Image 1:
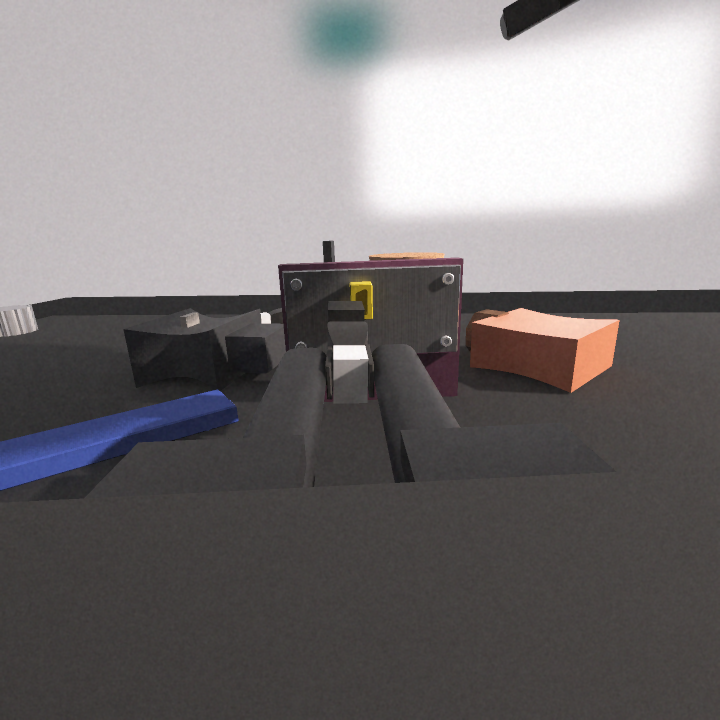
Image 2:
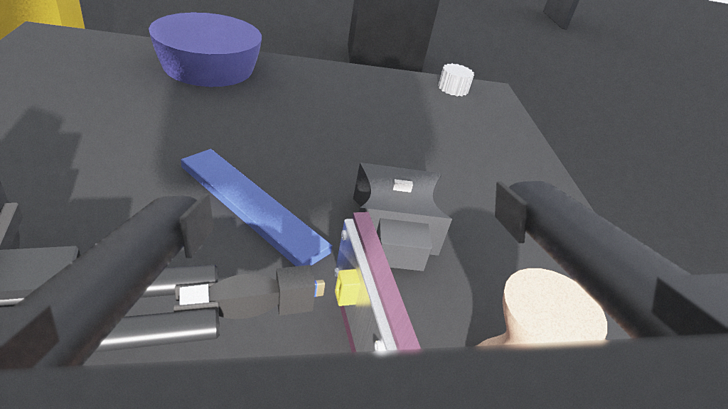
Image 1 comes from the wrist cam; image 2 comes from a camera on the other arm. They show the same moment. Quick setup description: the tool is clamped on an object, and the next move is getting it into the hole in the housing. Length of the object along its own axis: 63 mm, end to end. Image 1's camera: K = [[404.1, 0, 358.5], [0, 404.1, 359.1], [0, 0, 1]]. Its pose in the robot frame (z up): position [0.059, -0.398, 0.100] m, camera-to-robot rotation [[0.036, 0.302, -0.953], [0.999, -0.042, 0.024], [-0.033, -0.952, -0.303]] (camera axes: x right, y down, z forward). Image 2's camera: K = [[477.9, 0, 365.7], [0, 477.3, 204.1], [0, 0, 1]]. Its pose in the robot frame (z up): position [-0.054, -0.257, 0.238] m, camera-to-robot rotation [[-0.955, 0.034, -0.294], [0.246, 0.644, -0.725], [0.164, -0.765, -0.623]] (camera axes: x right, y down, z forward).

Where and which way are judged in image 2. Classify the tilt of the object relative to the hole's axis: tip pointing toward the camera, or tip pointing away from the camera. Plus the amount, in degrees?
toward, 1 degree

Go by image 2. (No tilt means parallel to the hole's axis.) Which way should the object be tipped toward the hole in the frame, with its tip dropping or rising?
dropping

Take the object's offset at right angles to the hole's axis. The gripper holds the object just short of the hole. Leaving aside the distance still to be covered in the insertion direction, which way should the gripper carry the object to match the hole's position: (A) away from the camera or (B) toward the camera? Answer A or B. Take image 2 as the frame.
B

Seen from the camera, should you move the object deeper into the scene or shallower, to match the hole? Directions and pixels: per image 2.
Shallower

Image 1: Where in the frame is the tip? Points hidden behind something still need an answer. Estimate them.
(344, 321)

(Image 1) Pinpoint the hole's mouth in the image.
(361, 302)

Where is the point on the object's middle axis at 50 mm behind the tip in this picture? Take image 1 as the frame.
(349, 364)

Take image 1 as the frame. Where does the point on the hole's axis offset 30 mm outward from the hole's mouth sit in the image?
(365, 317)

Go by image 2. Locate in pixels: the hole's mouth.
(338, 288)

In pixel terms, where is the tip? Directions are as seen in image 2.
(323, 286)

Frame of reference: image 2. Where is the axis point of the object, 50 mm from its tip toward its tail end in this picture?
(212, 300)

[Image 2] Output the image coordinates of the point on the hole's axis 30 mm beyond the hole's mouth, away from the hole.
(271, 294)

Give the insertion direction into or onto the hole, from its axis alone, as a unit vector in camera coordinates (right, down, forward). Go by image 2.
[0.96, -0.03, 0.29]

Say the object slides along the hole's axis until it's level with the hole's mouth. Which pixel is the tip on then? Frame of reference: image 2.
(333, 285)

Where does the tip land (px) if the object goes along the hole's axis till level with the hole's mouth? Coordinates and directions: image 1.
(344, 319)
